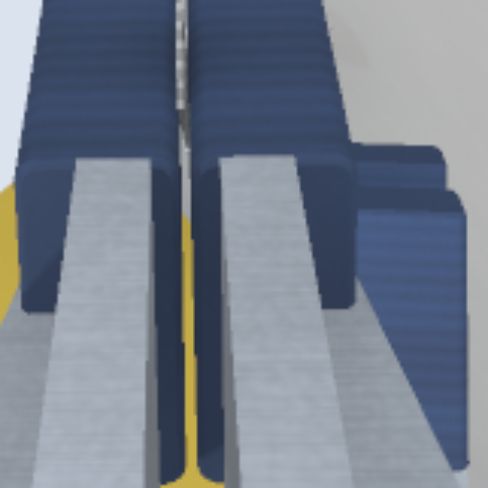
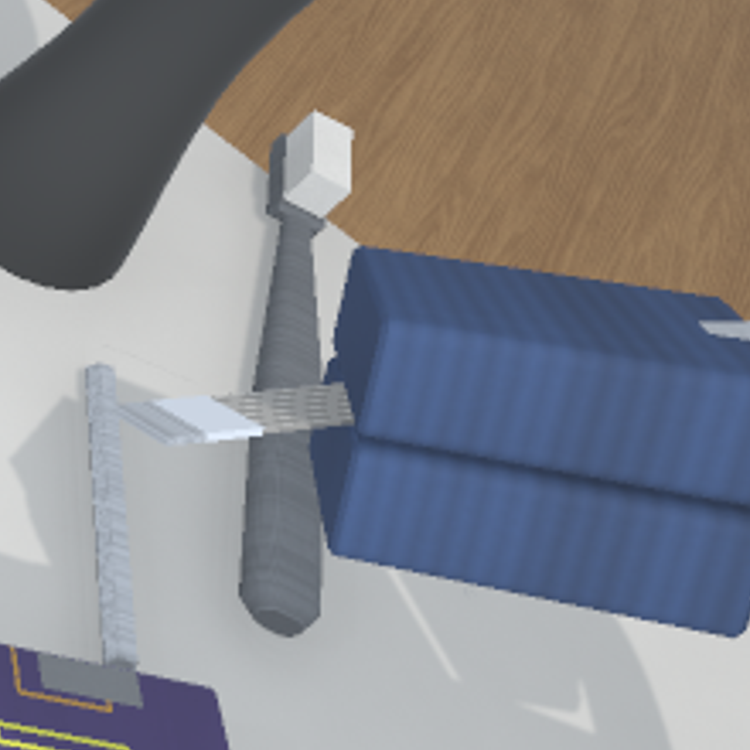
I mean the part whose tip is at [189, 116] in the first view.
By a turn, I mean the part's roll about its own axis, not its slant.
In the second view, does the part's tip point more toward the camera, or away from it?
Toward
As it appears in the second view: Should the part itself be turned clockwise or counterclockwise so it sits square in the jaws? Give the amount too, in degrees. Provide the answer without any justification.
0 degrees
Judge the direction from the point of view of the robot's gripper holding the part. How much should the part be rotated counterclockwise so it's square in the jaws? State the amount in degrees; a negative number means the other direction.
0
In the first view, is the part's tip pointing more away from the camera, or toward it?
Away
